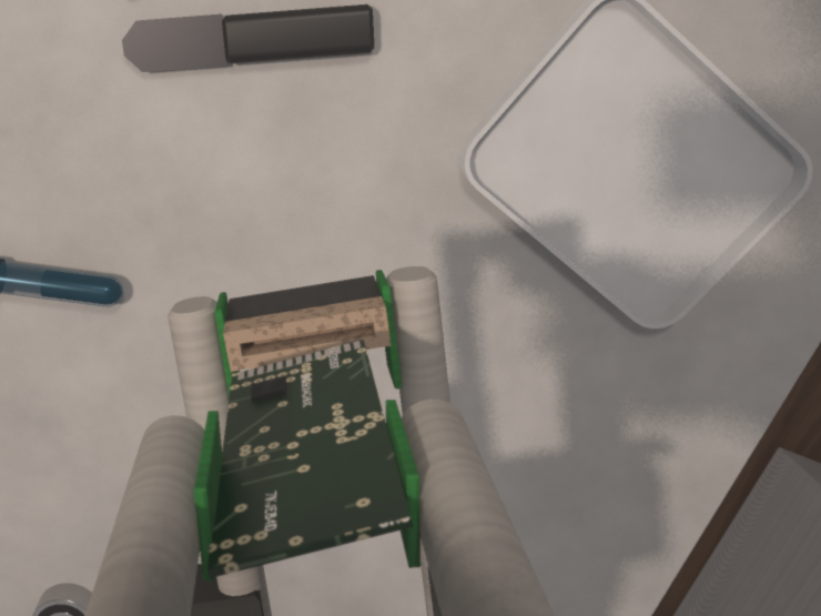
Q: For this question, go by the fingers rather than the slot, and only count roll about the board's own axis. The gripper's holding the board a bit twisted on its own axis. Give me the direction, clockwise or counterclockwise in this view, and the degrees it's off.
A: Counterclockwise, 12°
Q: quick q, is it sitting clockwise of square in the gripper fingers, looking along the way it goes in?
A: no
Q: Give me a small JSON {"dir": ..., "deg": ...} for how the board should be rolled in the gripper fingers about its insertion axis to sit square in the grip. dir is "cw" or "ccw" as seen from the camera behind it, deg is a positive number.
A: {"dir": "cw", "deg": 12}
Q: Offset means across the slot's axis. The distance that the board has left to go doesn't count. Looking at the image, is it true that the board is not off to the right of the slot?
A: Yes
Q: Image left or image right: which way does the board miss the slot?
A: Image left
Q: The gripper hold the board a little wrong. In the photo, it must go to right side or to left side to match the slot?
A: Right side
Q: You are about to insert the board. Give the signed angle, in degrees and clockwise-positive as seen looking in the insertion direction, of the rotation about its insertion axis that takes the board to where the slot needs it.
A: +6°
